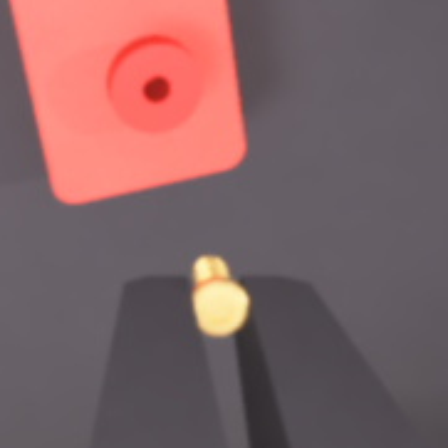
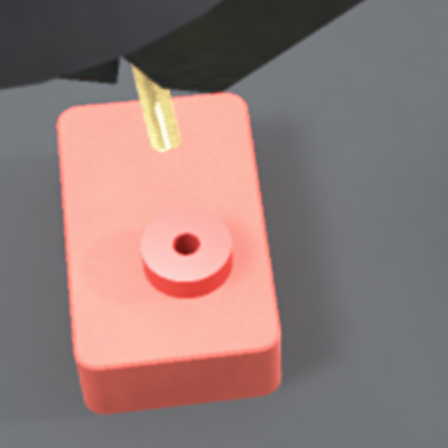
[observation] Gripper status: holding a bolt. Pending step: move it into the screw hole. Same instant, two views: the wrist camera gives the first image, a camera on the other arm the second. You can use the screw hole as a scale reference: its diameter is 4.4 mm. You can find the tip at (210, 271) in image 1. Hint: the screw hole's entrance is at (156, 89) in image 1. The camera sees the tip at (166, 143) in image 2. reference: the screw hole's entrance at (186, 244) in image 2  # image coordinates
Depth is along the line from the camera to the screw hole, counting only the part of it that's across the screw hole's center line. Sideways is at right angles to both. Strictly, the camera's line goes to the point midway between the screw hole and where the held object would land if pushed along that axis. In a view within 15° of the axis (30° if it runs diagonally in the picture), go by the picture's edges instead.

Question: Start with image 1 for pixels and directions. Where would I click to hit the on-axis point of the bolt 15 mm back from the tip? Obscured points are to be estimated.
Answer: (217, 302)
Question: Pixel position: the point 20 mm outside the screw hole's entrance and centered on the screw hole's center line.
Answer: (180, 134)
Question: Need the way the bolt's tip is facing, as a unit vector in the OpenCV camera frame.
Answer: [0.17, -0.24, 0.96]
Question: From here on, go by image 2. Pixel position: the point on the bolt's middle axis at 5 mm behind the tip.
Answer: (158, 112)
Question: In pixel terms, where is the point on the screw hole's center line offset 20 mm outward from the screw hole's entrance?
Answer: (178, 164)
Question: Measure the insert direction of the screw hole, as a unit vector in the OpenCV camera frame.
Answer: [-0.07, 0.55, 0.83]
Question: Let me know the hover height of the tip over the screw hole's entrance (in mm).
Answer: 39.0 mm
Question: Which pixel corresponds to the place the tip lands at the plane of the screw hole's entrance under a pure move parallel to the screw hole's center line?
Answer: (183, 304)
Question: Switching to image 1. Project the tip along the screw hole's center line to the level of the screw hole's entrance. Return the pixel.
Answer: (158, 158)
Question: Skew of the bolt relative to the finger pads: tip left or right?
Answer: Right
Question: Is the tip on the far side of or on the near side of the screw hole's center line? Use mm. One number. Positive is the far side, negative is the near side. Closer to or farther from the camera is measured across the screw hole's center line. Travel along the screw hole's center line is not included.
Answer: +10.3
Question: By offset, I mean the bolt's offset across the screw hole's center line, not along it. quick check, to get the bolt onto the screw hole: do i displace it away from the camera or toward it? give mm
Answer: toward the camera, 10.3 mm
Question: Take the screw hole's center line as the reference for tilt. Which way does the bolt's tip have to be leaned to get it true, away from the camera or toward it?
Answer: Toward
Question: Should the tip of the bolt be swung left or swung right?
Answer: It should be swung left.
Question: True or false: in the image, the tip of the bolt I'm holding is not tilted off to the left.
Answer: True
